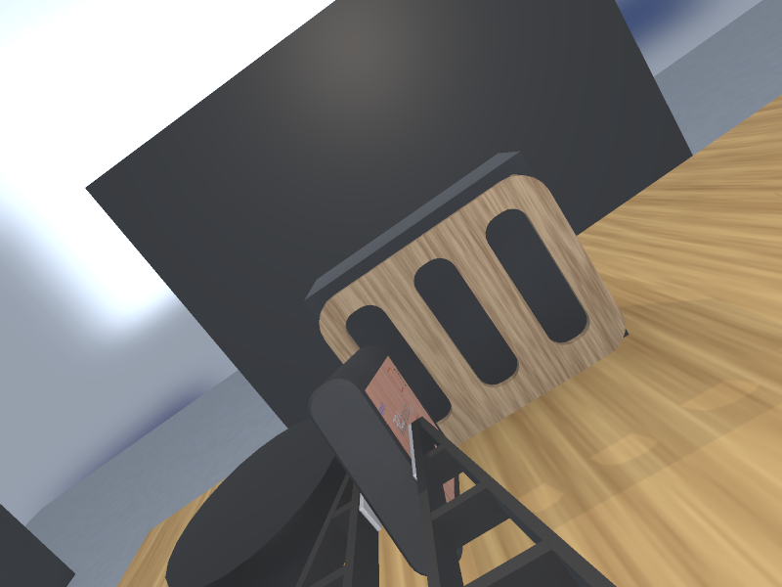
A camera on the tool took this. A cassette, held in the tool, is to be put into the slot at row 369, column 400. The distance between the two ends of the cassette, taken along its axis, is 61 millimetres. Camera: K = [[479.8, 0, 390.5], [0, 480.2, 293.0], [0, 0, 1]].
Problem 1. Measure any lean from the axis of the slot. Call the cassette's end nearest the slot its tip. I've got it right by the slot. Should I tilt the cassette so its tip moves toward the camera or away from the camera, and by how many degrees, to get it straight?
Tip toward the camera, 12°
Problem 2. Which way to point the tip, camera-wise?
Toward the camera.
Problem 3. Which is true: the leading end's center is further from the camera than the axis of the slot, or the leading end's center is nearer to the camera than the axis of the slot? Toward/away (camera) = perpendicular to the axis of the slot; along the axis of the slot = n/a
Further
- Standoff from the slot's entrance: 12.7 mm
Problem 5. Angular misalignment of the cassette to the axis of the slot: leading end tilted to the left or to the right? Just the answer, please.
Right
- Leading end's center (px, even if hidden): x=404, y=410
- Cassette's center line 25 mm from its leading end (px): x=397, y=432
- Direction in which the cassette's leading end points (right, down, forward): [0.12, -0.06, 0.99]
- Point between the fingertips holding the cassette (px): x=394, y=448
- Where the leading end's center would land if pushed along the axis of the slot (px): x=403, y=395
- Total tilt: 14°
